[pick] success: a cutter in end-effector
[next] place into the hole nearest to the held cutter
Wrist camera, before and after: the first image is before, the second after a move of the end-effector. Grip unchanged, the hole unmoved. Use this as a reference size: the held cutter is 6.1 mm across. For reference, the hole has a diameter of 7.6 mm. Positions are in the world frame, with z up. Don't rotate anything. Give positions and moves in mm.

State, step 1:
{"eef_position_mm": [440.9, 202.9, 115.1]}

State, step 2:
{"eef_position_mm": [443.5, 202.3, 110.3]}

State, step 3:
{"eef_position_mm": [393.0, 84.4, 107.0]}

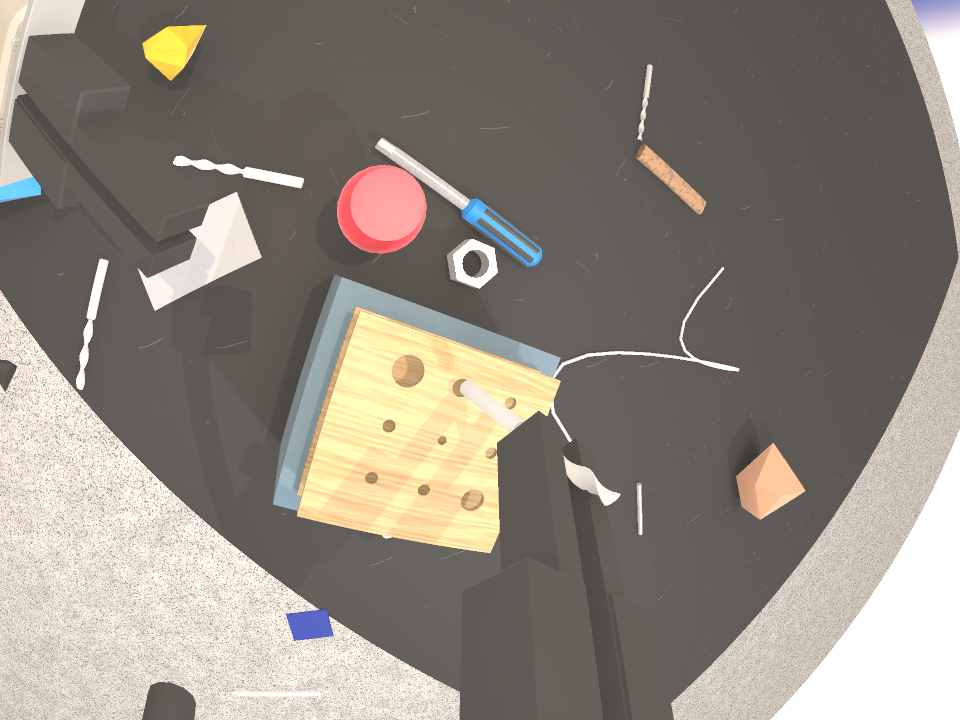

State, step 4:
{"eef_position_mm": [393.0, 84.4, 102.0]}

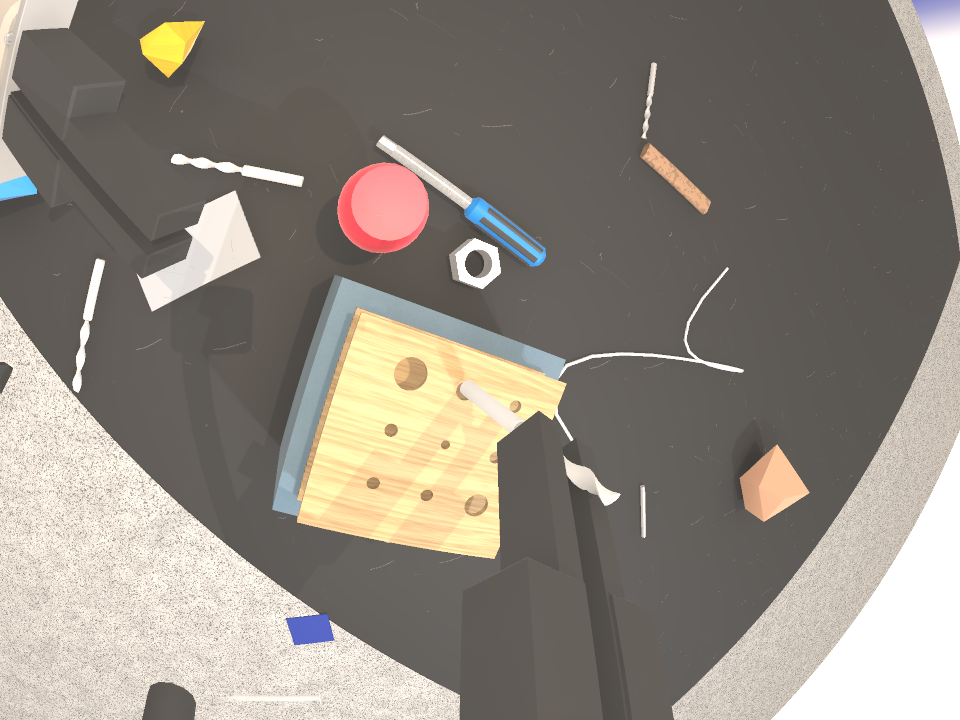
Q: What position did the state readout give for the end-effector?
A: [393.0, 84.4, 102.0]
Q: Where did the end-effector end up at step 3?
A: [393.0, 84.4, 107.0]
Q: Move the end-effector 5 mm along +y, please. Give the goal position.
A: [393.0, 89.4, 102.0]
